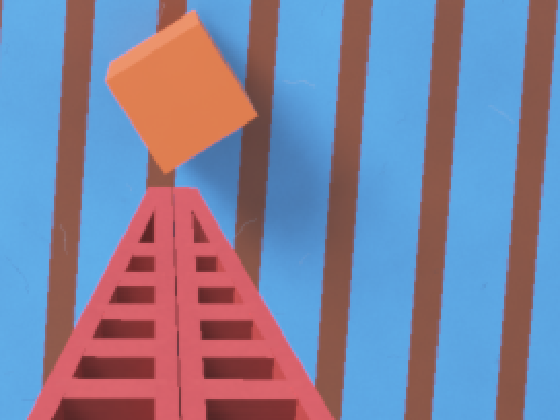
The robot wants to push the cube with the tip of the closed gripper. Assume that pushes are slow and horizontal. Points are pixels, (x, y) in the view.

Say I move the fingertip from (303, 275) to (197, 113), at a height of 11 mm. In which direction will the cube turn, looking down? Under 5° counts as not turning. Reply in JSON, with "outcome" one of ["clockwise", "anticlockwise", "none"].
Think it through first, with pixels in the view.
In the view, it goes mostly up.
The center of mass is at (180, 87).
The push's line passes through the center of mass.
Pushing up, through the center of mass, slides it with almost no turn.
Answer: {"outcome": "none"}
